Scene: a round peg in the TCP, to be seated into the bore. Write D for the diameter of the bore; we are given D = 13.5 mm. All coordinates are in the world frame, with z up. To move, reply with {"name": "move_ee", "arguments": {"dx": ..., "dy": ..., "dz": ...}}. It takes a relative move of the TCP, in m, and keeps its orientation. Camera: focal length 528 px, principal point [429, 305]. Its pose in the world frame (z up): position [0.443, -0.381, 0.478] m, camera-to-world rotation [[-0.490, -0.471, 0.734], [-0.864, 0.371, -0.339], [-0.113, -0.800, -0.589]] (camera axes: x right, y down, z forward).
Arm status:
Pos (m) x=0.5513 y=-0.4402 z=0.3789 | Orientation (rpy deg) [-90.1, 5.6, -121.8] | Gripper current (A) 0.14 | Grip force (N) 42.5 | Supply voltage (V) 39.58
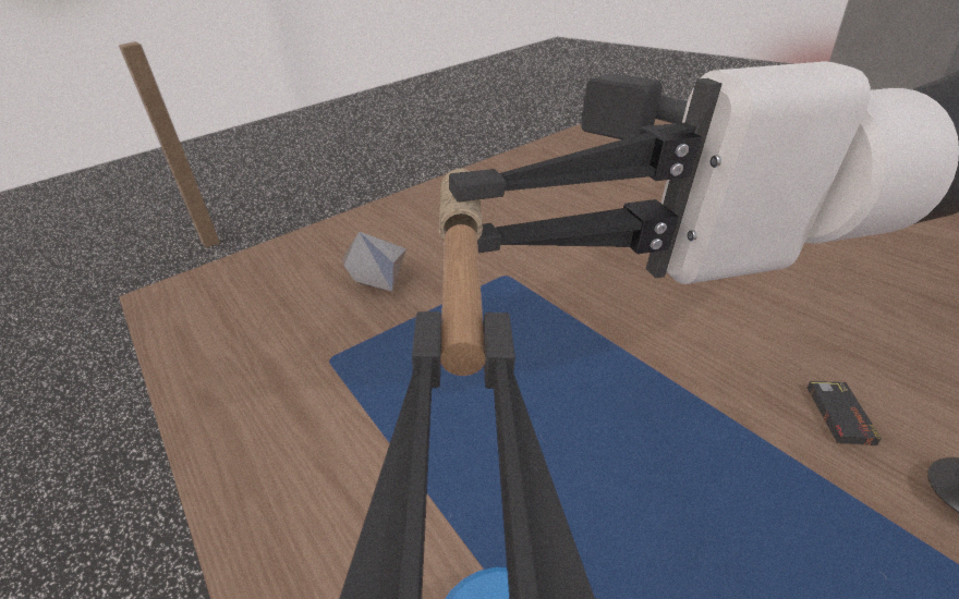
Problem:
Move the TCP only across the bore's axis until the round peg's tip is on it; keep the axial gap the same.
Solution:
{"name": "move_ee", "arguments": {"dx": 0.0000, "dy": 0.0000, "dz": 0.0003}}
